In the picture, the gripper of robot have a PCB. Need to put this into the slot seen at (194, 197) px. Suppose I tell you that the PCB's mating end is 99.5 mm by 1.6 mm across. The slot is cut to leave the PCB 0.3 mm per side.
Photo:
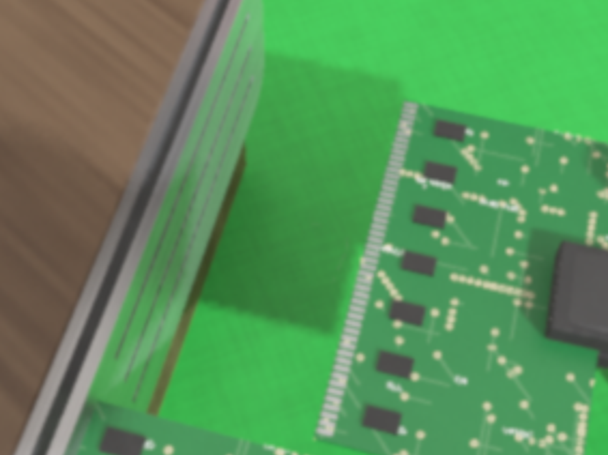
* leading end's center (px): (363, 253)
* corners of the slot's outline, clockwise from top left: (248, 49), (249, 54), (128, 374), (127, 371)
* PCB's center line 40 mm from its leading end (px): (521, 291)
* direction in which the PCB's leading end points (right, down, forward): [-0.96, -0.23, 0.14]
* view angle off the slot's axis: 76°
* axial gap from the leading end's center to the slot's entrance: 43.1 mm
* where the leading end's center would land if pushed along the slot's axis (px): (200, 215)
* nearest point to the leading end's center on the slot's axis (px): (364, 237)

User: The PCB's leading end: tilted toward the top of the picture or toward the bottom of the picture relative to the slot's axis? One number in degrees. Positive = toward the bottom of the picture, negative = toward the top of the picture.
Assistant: 0

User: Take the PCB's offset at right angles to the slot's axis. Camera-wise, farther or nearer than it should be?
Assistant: Farther

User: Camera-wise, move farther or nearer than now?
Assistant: Nearer

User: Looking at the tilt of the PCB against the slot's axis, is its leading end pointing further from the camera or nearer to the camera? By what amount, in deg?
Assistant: 0°

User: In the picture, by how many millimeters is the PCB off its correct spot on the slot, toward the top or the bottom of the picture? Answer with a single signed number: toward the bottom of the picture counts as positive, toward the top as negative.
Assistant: +4.1 mm

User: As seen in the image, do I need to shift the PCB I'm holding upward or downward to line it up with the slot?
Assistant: upward
